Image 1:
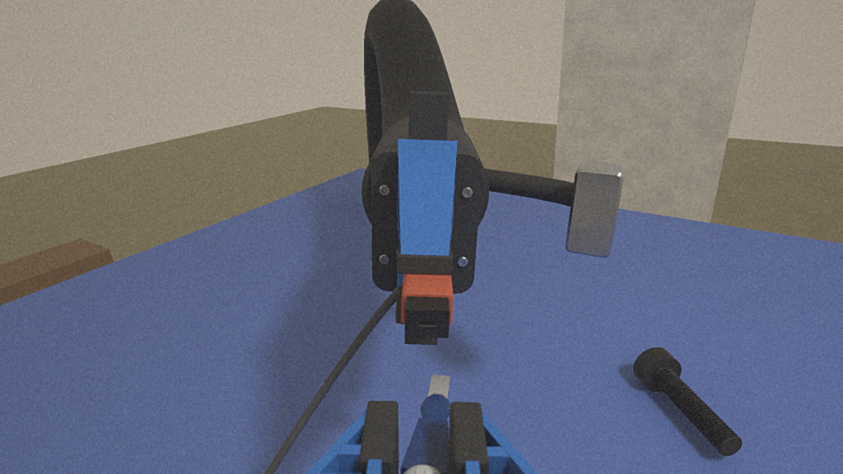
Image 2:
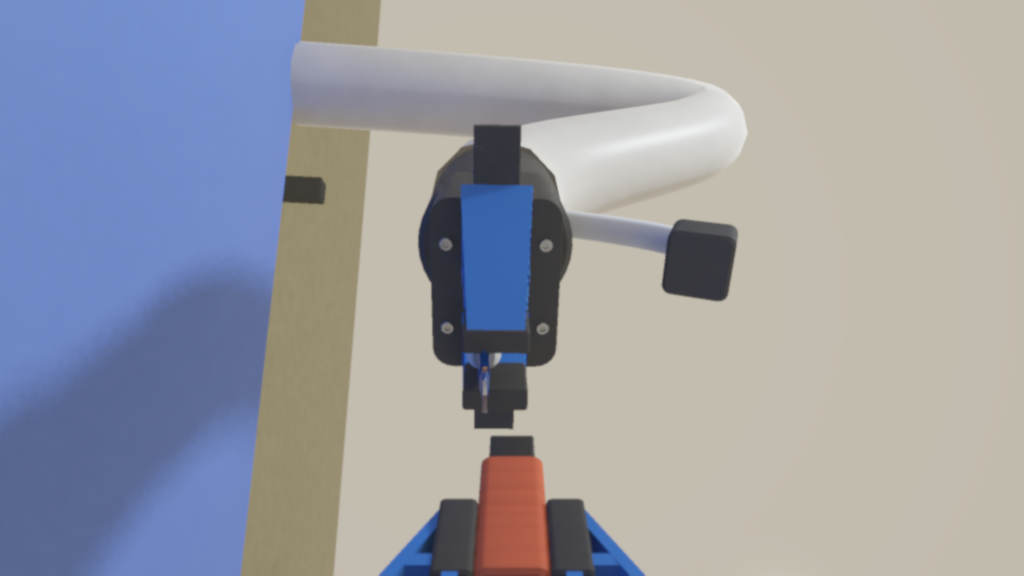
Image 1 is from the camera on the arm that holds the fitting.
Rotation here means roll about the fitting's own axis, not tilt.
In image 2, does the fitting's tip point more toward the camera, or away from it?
toward
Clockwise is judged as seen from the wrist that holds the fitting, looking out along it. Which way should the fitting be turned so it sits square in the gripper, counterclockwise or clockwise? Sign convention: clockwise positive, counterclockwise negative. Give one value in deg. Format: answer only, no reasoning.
0
